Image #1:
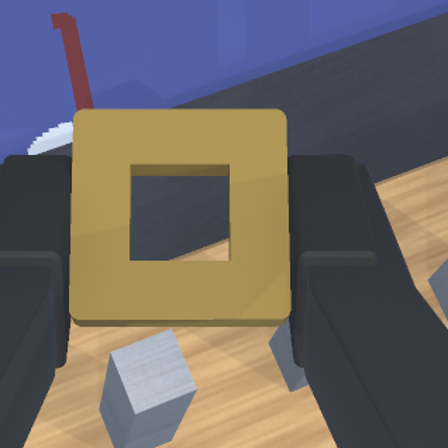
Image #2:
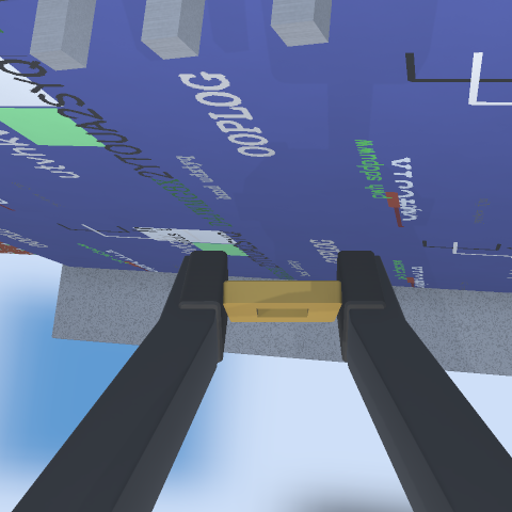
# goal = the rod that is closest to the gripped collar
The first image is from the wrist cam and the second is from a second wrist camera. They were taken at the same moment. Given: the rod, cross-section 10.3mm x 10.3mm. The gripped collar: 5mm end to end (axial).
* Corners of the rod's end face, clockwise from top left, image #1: (110, 352), (171, 328), (197, 389), (135, 414)
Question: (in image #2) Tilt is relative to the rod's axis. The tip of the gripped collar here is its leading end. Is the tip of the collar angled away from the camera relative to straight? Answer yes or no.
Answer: yes
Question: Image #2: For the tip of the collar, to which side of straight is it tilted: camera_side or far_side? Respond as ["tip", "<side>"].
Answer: ["tip", "far_side"]
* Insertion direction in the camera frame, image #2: [0.09, -0.98, 0.18]
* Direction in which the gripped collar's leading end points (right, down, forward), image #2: [0.00, -0.97, 0.25]
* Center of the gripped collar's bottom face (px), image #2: (282, 292)
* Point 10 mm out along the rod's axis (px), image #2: (296, 74)
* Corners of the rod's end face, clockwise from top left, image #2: (270, 25), (313, 20), (328, 42), (287, 46)
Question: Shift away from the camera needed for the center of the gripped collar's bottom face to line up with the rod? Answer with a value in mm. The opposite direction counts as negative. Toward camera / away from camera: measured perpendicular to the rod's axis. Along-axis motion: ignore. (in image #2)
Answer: -4
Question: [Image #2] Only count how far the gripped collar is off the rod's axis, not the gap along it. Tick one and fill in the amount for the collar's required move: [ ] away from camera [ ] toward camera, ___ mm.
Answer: Toward camera, 4 mm
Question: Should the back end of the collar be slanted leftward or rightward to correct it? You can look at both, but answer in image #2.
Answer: It should be slanted leftward.
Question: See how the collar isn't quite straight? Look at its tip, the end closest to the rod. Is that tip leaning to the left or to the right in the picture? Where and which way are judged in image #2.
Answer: Left
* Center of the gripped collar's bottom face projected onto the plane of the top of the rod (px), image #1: (144, 344)
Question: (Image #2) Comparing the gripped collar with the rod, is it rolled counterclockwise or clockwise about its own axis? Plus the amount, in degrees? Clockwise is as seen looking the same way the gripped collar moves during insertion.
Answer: 22° clockwise
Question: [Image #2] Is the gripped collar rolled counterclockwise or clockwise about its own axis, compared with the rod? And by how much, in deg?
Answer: 22° clockwise
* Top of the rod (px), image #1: (153, 370)
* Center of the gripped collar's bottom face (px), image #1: (179, 222)
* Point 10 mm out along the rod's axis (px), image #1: (158, 355)
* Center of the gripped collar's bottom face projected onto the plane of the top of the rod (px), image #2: (305, 43)
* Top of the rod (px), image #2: (299, 34)
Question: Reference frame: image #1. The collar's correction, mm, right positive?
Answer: 1 mm
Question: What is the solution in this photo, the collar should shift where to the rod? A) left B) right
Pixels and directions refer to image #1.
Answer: B
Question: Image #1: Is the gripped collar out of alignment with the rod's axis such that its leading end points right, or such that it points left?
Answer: Right
